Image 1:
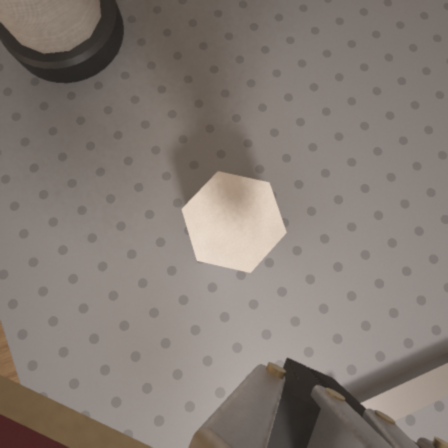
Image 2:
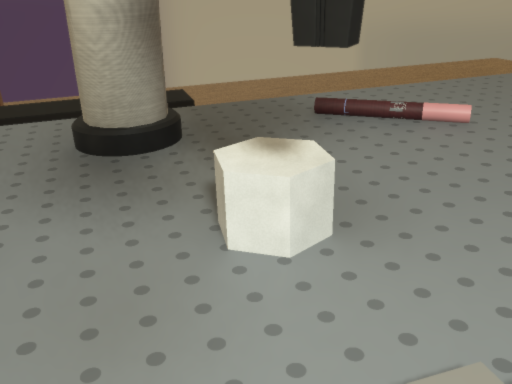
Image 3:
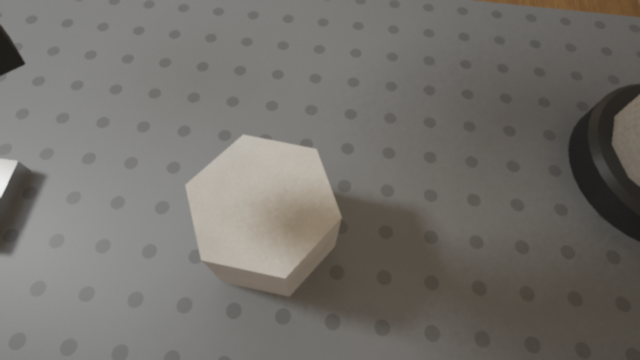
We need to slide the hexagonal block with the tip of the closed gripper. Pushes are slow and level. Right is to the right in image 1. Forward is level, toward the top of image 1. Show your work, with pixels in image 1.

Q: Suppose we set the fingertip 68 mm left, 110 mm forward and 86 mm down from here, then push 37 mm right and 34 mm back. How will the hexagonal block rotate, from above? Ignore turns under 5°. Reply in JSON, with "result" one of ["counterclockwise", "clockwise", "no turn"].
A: Center of mass: [232, 225]
Path: [165, 164] to [219, 213]
The line of the push goes through the center of mass.
That leaves almost no lever to turn it.
Answer: {"result": "no turn"}
